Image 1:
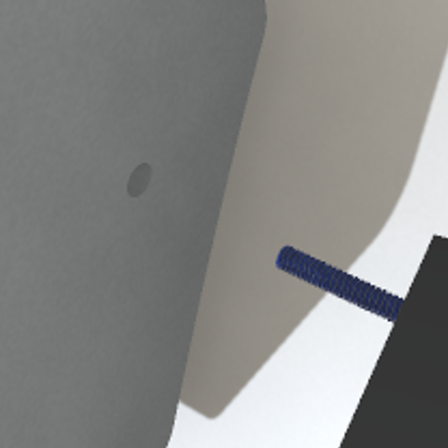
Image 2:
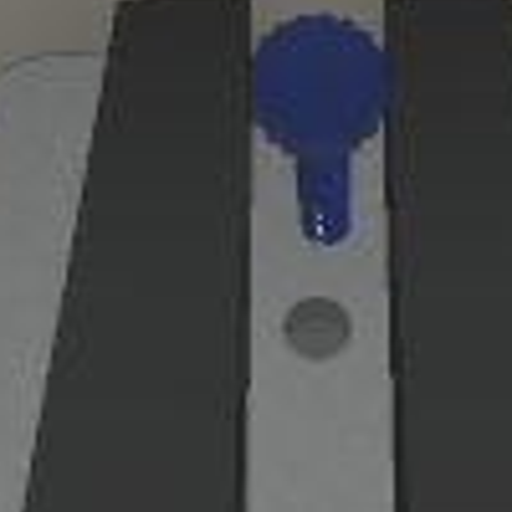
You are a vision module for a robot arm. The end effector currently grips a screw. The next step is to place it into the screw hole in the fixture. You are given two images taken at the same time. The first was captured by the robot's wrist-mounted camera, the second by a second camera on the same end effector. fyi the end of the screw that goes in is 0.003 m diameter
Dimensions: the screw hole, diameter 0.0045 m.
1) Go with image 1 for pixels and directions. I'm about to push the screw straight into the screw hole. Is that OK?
Yes. It's lined up and straight, so guide it straight in.
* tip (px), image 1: (282, 256)
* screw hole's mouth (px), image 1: (139, 180)
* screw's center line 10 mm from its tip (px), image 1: (358, 292)
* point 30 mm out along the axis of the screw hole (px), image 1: (347, 283)
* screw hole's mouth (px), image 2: (317, 328)
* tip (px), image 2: (326, 223)
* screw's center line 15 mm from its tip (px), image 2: (320, 138)
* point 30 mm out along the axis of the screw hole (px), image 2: (315, 176)
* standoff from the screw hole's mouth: 21.4 mm
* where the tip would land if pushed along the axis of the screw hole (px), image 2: (326, 326)
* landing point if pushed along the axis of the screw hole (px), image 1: (139, 184)
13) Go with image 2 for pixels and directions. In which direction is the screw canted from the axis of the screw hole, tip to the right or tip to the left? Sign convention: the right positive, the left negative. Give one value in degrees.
1
